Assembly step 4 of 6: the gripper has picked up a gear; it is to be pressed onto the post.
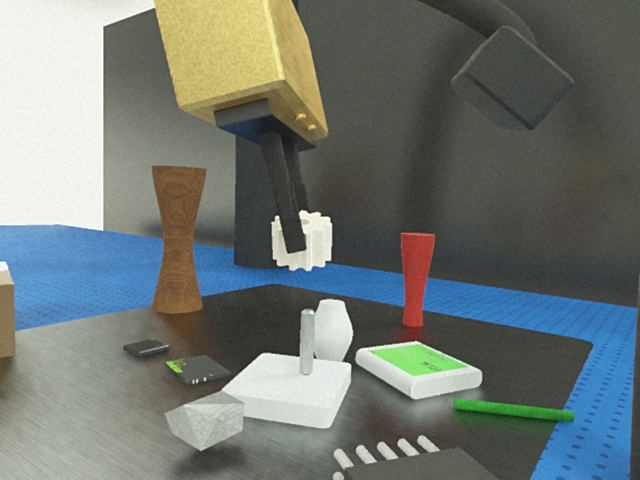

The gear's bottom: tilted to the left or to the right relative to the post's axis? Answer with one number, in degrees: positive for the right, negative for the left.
2
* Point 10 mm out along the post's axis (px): x=309, y=289
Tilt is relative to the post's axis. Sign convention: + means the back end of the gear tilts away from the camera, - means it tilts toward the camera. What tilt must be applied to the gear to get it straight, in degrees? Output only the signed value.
+21
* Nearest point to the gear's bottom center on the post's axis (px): x=310, y=257
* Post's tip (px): x=308, y=309
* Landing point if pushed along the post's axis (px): x=300, y=308
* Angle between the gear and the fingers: 25°
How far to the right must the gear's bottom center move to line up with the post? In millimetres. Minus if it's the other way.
4.1
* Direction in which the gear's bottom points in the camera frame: [-0.01, 0.90, 0.43]
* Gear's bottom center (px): x=302, y=256
